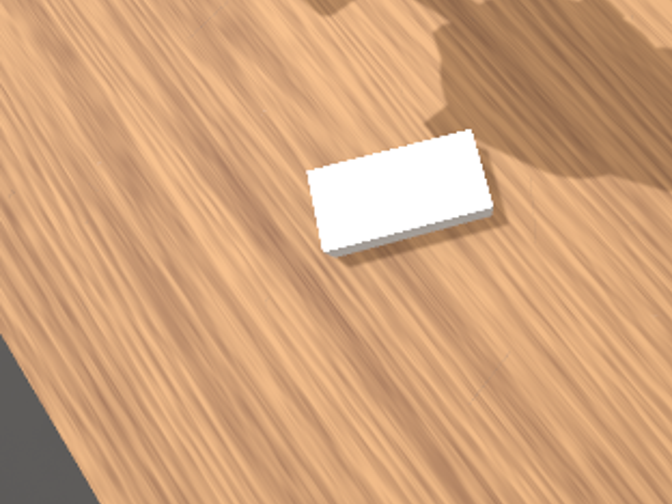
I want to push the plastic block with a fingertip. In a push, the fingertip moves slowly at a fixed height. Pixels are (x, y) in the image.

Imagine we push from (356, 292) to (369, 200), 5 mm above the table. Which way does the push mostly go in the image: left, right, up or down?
up

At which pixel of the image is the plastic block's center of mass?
(402, 194)

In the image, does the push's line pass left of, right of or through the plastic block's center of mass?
Left of it

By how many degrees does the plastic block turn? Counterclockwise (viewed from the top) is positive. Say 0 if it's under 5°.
-34
